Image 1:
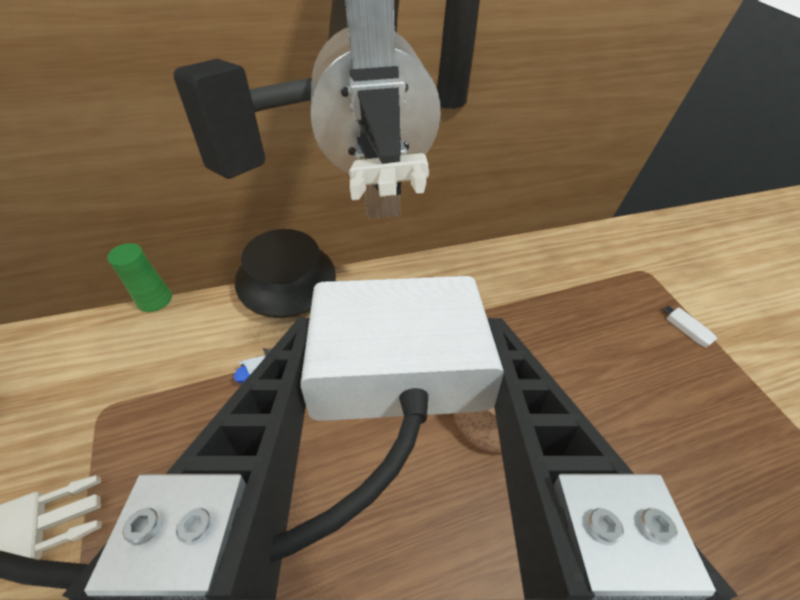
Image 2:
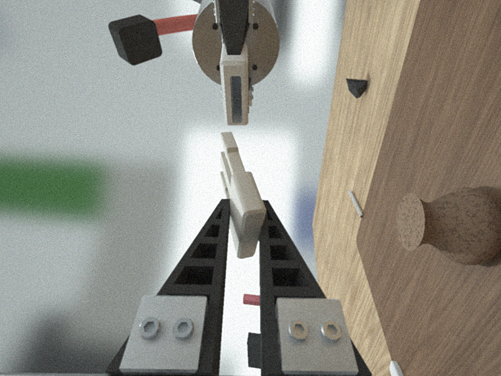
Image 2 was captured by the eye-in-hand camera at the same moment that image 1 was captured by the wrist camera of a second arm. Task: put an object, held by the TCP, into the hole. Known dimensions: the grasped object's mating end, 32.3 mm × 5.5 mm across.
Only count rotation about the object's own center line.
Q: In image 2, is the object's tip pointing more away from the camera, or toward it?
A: away
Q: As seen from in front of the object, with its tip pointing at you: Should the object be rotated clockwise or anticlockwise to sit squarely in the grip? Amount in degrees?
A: 4° clockwise
